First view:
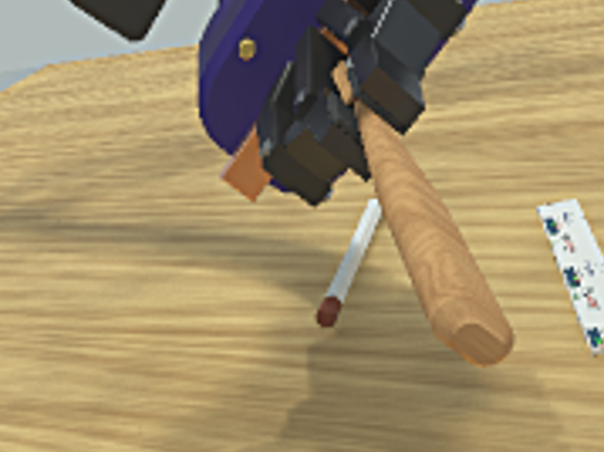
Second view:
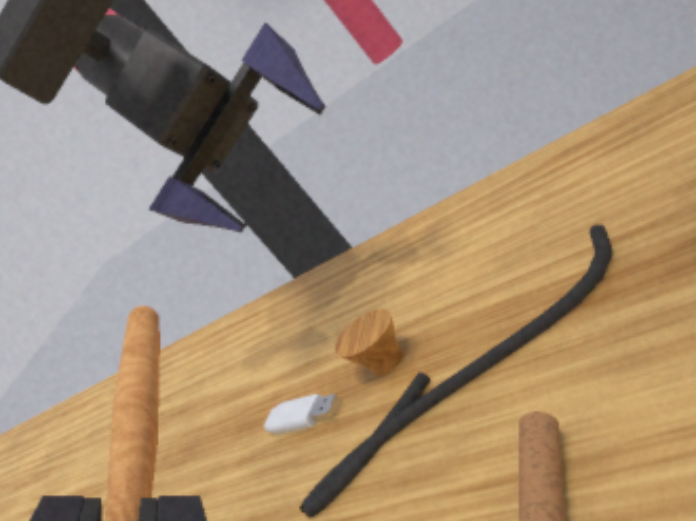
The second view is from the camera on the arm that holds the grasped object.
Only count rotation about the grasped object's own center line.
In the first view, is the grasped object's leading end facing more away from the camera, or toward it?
toward
